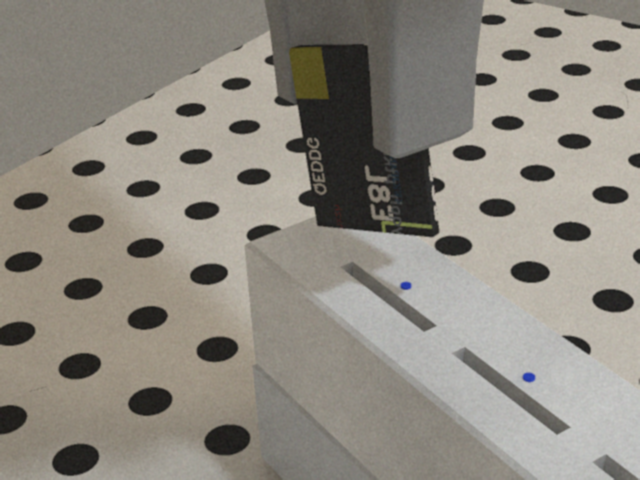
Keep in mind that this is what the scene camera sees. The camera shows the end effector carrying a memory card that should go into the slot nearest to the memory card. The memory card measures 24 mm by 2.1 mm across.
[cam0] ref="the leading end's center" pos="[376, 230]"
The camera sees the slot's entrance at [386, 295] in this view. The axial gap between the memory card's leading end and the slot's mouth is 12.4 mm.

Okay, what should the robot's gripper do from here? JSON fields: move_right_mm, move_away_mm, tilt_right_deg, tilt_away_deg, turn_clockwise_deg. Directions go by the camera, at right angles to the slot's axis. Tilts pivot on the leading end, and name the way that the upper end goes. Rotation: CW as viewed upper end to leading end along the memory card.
{"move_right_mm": 1.4, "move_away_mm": -1.7, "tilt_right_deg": 6, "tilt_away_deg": -13, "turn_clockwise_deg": 21}

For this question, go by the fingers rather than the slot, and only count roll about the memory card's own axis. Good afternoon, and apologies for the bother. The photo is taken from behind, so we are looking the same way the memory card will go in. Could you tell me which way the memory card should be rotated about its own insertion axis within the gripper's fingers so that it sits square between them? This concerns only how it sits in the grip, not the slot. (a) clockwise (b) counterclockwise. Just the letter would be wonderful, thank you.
a

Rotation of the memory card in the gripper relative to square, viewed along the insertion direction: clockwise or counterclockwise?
Counterclockwise

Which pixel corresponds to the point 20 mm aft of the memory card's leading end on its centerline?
[360, 116]

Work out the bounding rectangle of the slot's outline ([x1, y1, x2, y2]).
[339, 261, 437, 332]

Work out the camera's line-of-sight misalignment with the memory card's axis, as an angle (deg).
71

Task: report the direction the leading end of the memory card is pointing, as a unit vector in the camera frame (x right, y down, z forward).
[0.15, 0.93, 0.32]

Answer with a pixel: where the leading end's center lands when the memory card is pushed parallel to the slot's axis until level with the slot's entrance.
[378, 289]

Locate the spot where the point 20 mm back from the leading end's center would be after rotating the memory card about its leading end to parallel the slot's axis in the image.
[373, 125]

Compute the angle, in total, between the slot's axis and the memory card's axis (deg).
14
